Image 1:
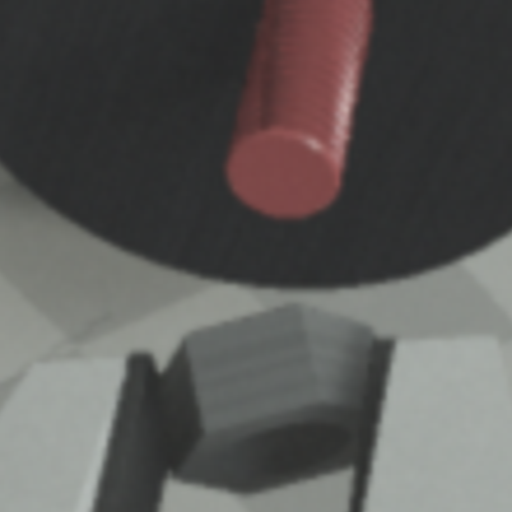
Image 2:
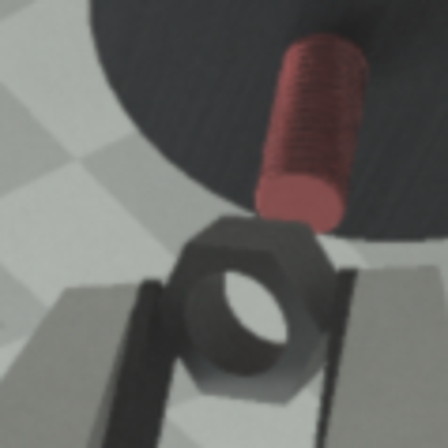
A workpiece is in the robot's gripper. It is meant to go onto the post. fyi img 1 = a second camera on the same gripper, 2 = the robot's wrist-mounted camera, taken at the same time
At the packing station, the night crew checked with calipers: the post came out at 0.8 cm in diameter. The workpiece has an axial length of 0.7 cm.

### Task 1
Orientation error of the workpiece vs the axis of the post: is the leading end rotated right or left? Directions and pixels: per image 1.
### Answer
Left
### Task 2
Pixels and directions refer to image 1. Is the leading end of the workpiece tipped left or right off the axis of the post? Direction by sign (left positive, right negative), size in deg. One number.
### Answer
22
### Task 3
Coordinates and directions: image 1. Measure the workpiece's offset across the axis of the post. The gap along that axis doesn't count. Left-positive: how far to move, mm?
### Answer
1.0 mm
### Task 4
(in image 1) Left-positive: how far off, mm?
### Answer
-1.0 mm
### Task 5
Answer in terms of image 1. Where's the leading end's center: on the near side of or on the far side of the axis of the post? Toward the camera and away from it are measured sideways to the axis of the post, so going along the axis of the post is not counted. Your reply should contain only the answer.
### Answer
Far side
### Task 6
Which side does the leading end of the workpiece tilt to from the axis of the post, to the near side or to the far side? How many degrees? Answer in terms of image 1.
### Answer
Near side, 18°
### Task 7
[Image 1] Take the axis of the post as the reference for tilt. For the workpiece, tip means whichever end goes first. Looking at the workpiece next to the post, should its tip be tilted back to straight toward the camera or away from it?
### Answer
Its tip should be tilted back away from the camera.
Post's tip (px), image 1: (281, 176)
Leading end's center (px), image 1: (261, 352)
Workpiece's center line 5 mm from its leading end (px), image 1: (277, 424)
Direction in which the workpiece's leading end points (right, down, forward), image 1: [-0.29, -0.88, 0.38]
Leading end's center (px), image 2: (273, 291)
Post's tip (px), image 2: (299, 205)
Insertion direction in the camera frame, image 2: [-0.03, -0.68, 0.73]
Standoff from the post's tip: 13.3 mm
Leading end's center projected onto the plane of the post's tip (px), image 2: (294, 178)
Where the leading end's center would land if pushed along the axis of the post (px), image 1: (289, 211)
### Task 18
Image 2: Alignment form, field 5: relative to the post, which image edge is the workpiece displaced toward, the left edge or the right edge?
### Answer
Left edge
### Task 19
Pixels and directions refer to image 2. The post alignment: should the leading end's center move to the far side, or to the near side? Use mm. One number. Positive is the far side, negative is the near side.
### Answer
3.0
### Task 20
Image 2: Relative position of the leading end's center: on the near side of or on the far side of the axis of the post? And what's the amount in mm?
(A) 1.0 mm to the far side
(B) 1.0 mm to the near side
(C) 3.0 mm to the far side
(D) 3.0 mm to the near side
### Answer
D
